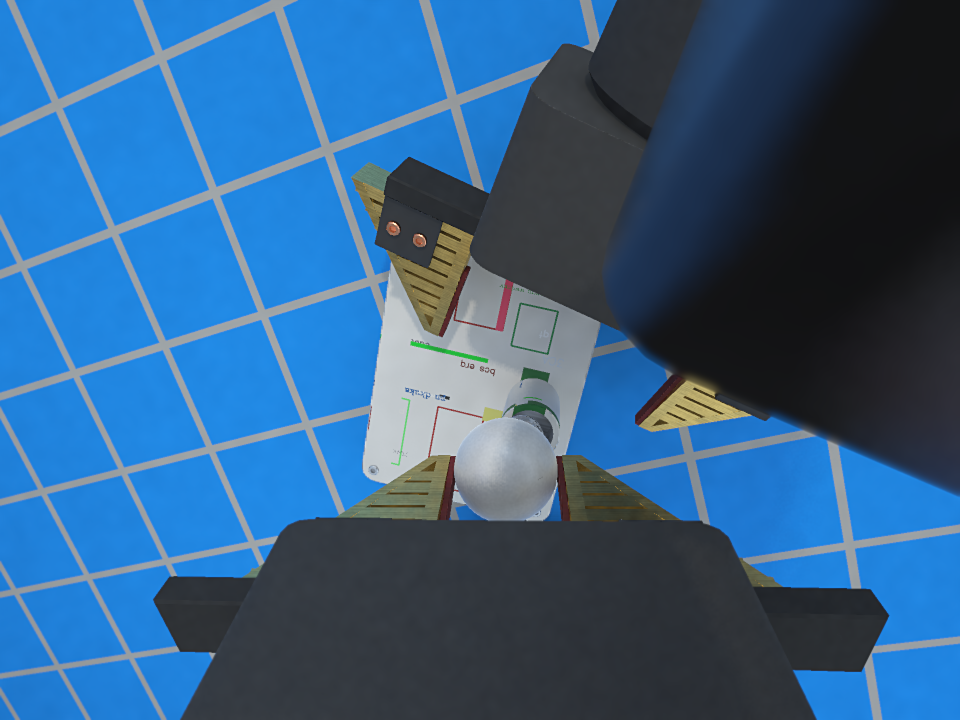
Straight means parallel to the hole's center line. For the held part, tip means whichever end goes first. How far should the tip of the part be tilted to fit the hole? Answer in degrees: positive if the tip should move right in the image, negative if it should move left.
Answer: -5°

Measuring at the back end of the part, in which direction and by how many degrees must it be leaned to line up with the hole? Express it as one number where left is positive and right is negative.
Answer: -5°

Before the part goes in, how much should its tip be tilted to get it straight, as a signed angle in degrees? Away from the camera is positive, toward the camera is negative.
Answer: -6°

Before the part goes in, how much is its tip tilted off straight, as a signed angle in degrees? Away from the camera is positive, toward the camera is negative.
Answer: +6°

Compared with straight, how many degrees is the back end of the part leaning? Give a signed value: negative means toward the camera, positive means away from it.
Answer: -6°

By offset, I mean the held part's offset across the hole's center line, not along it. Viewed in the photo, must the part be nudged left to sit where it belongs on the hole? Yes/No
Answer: No

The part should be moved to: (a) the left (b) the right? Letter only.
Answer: b

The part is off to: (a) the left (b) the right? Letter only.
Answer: a
